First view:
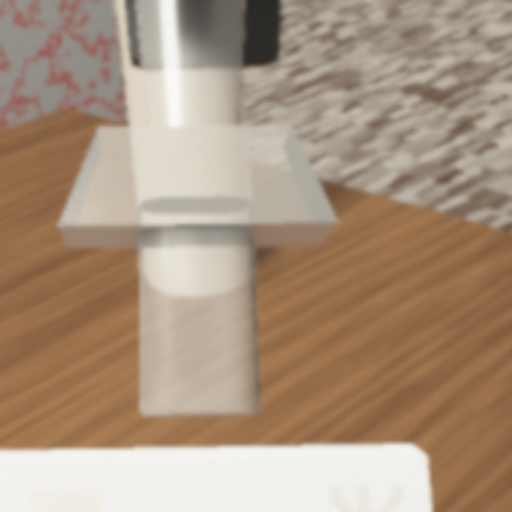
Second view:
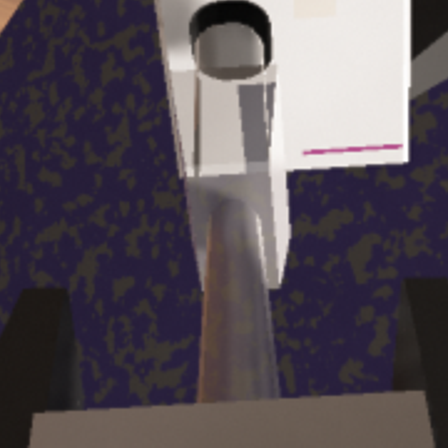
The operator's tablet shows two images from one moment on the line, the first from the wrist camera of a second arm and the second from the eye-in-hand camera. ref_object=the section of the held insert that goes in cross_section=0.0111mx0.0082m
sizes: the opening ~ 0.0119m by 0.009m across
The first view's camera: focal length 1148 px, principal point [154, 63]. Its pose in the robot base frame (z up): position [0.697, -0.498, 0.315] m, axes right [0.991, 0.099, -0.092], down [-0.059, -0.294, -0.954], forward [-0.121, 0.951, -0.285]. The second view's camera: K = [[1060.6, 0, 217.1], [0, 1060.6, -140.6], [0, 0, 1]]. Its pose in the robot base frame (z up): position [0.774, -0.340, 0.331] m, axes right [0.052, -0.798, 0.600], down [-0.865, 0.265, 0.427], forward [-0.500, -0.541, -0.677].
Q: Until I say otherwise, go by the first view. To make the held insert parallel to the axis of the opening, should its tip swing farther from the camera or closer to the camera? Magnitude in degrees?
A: 0°
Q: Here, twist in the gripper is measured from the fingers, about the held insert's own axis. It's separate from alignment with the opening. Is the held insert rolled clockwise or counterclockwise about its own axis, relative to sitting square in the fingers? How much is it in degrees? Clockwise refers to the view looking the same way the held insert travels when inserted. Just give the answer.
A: counterclockwise, 3°
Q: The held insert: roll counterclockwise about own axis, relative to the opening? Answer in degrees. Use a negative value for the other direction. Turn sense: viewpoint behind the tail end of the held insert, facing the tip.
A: 0
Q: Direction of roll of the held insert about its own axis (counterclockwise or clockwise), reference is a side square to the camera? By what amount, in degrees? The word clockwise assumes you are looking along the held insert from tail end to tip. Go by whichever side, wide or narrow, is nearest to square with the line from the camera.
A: counterclockwise, 2°
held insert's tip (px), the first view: [200, 415]
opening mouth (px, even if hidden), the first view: [201, 452]
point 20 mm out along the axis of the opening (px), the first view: [195, 234]
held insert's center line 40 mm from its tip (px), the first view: [190, 14]
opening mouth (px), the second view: [231, 40]
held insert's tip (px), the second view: [229, 57]
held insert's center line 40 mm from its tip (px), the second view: [237, 346]
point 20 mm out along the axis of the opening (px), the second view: [235, 158]
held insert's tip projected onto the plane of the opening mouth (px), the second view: [229, 40]
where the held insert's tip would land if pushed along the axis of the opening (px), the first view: [201, 452]
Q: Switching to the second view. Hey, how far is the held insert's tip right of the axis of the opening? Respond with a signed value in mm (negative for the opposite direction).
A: -0.3
